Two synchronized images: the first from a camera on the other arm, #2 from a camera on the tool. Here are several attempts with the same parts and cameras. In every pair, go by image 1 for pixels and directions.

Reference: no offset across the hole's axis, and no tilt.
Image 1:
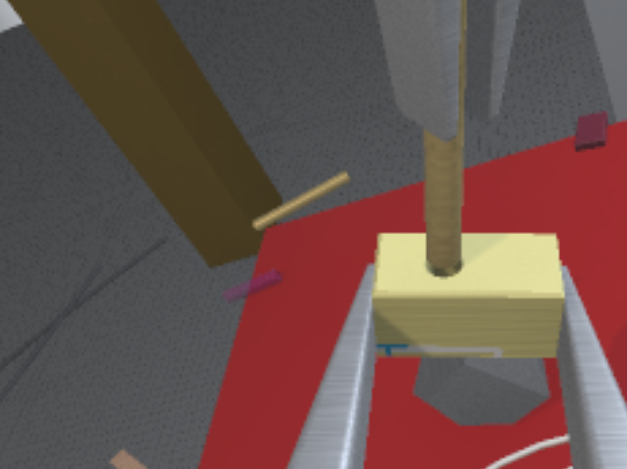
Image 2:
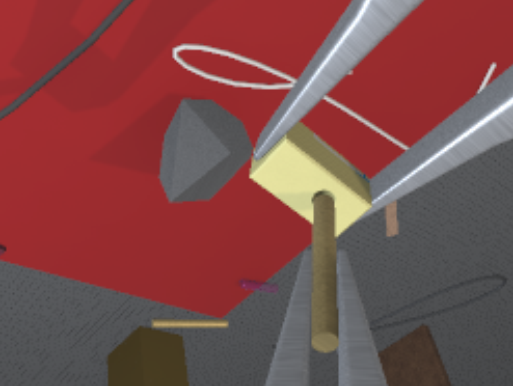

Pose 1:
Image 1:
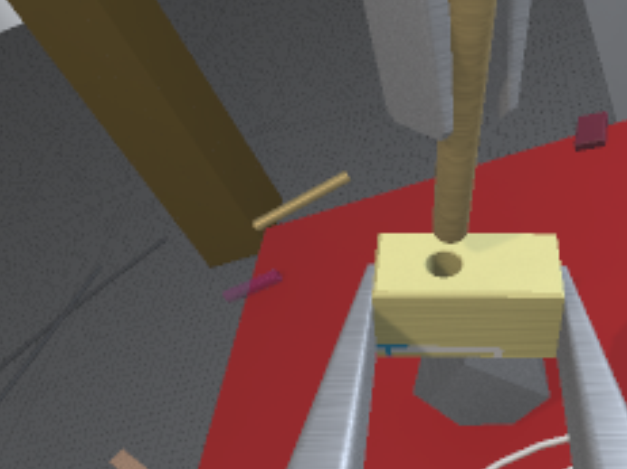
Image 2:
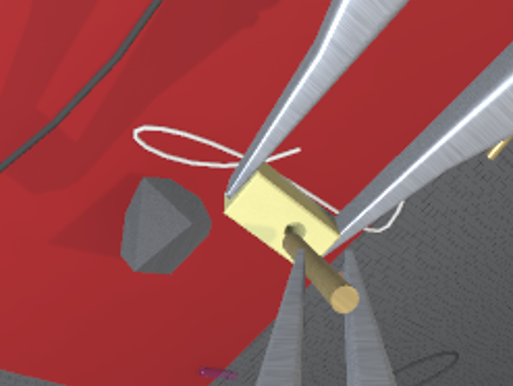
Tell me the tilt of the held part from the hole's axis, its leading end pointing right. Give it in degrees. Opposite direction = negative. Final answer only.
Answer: -3
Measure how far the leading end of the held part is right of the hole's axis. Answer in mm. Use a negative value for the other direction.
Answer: 1.3
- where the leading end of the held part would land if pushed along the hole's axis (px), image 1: (449, 259)
